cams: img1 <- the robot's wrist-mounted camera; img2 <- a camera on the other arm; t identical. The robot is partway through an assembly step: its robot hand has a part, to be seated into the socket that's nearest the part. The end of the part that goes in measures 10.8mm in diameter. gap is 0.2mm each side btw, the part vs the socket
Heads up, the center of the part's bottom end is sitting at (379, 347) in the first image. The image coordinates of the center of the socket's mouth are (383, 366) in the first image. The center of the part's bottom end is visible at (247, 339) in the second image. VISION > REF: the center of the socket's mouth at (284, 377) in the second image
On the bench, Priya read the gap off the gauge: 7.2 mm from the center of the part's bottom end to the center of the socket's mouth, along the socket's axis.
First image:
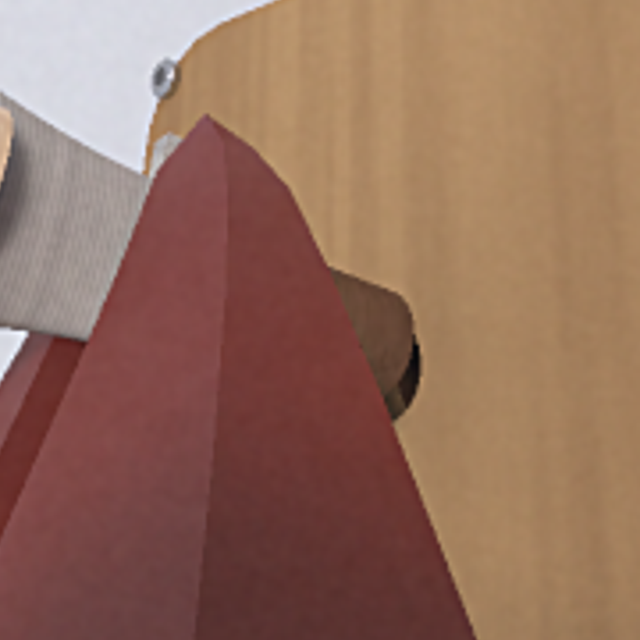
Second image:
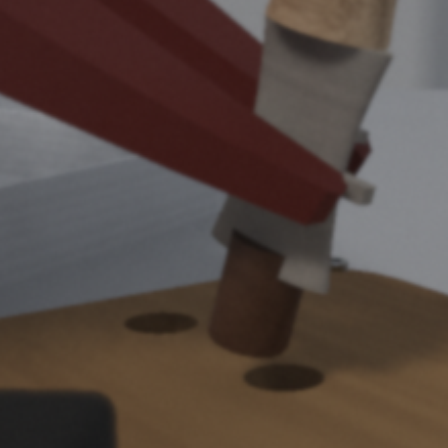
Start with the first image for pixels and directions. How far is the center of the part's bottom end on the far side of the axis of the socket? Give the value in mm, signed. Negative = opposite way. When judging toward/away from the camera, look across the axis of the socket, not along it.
-7

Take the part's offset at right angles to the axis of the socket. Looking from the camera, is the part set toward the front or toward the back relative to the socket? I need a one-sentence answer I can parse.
It is set toward the front.

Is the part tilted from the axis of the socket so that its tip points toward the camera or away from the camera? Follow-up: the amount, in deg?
Toward, 7°

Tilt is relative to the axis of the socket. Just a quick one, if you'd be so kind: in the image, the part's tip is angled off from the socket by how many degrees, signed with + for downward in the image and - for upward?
+11°

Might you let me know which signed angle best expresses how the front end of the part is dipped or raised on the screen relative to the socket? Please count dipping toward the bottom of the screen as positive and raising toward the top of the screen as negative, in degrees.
+11°
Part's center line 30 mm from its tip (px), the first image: (105, 249)
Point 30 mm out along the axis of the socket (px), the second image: (290, 165)
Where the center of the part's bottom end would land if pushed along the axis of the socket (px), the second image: (246, 390)
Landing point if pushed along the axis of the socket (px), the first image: (431, 352)
